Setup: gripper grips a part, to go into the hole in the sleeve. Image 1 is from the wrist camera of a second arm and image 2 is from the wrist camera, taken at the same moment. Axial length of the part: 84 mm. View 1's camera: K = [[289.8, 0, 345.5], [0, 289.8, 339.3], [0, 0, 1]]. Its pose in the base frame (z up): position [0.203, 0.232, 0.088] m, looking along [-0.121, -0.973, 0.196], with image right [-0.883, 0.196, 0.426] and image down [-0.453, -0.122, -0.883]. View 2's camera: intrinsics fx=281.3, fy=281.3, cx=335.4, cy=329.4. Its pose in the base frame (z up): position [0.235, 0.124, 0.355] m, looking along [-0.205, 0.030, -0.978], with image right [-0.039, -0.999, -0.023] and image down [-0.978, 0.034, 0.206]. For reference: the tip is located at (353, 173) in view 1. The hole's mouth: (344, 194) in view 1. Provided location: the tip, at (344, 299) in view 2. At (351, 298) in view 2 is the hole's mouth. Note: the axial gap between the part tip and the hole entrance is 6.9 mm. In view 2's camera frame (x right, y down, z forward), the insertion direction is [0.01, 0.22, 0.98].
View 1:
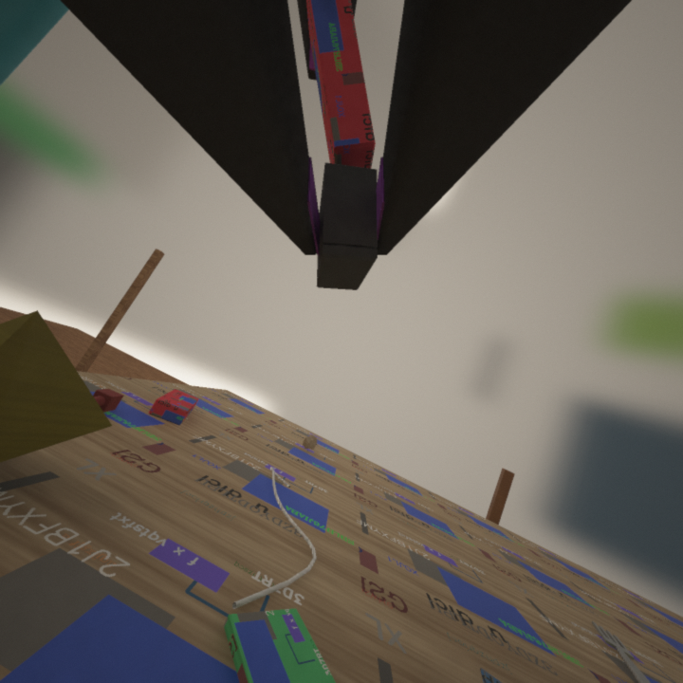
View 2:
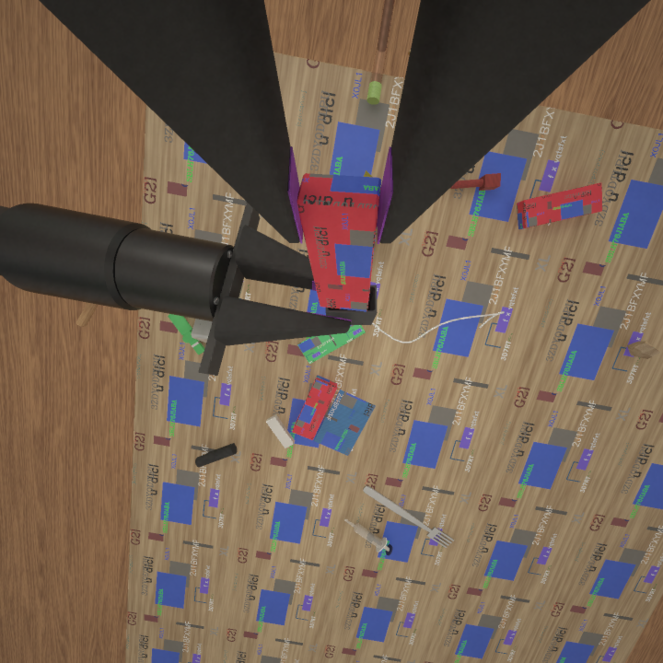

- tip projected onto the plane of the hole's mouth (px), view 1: (353, 188)
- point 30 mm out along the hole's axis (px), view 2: (353, 280)
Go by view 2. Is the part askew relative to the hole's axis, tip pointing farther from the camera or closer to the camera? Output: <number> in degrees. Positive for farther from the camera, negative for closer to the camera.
-10
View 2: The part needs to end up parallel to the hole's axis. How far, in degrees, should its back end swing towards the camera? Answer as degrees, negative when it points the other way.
+10
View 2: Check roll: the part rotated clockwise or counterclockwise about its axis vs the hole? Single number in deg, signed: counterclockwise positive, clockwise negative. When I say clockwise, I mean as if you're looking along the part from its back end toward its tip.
-8
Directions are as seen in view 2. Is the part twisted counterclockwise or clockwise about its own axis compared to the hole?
clockwise
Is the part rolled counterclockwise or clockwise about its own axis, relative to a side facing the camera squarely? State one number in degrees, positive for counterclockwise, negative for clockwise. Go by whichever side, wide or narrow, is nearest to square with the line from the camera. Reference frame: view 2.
-11
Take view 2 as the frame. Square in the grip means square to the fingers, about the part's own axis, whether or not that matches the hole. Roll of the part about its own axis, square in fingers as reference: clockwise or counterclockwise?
clockwise
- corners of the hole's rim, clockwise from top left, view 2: (327, 286), (374, 286), (375, 310), (327, 310)
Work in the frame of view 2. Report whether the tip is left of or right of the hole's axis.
left
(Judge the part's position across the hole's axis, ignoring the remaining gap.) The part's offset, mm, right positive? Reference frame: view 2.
-4.2 mm
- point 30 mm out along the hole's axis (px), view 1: (345, 133)
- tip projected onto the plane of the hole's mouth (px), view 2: (344, 302)
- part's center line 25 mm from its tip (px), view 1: (344, 118)
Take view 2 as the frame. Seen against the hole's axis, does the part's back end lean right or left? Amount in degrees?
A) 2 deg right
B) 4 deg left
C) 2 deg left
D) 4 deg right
B
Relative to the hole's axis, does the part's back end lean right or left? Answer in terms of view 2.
left
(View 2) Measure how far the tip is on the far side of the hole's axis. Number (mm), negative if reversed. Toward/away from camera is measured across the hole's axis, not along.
-3.4
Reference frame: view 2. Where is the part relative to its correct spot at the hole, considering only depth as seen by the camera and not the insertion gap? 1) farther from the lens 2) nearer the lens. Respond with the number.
2
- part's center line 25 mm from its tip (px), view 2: (343, 277)
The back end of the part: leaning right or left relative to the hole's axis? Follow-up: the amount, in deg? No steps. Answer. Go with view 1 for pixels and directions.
10 deg left
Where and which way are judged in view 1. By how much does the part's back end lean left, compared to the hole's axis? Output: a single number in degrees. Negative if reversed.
+10
